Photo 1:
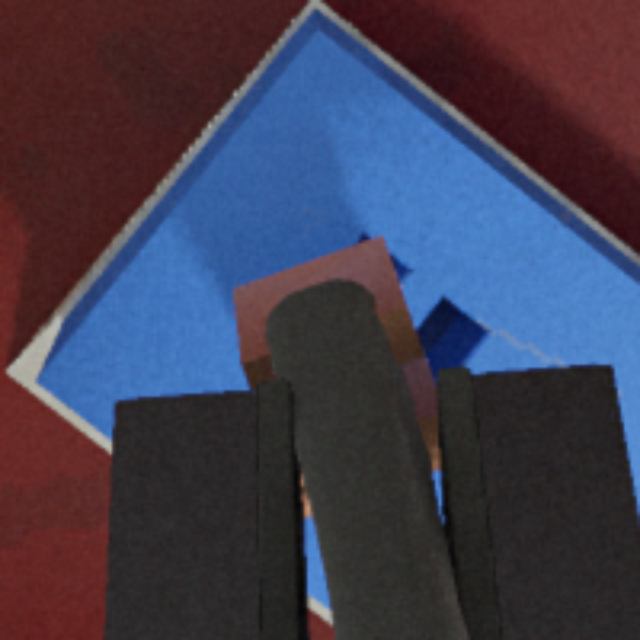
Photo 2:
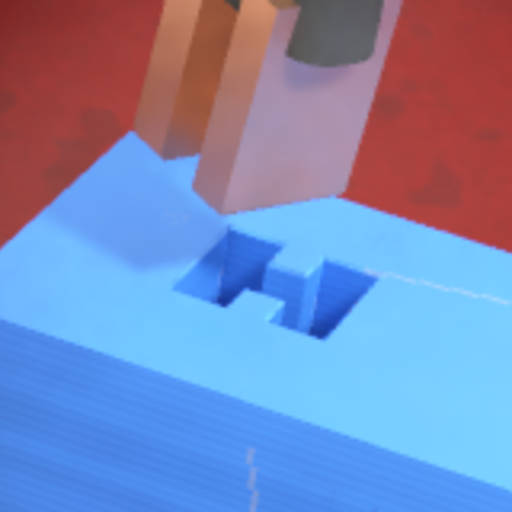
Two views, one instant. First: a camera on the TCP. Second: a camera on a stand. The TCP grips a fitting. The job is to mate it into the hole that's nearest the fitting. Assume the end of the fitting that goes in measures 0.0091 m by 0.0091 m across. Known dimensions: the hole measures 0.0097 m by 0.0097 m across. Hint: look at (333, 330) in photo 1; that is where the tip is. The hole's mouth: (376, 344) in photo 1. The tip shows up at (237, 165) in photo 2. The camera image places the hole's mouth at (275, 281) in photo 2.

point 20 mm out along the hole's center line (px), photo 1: (391, 431)
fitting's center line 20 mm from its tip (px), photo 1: (362, 459)
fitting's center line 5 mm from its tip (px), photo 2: (258, 91)
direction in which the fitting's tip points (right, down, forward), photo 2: [-0.24, 0.73, 0.64]
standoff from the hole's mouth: 6.3 mm
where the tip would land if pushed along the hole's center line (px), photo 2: (220, 262)
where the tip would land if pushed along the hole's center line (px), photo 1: (331, 308)

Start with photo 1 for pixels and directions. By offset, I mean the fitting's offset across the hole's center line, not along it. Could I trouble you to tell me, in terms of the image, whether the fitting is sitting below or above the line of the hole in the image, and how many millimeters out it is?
Above, 2.3 mm

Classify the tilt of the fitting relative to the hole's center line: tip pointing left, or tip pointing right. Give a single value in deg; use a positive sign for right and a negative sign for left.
-3

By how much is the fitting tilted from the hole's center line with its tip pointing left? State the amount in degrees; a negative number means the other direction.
3

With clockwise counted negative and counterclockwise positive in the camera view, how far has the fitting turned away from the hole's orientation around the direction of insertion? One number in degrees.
-32°

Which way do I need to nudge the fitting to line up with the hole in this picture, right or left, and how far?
Right, 2.8 mm

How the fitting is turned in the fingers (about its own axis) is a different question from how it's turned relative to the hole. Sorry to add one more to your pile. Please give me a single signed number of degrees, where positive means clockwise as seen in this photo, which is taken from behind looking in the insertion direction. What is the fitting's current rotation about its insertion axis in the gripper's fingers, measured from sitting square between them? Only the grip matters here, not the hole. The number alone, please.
-15

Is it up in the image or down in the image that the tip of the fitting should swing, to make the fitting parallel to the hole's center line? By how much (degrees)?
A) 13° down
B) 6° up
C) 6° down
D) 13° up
C

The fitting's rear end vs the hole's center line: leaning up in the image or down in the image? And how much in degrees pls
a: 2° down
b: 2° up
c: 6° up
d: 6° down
d

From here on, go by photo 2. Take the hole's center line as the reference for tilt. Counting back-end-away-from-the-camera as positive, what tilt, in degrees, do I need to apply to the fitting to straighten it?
4 degrees

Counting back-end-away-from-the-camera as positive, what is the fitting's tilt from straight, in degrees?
-4 degrees
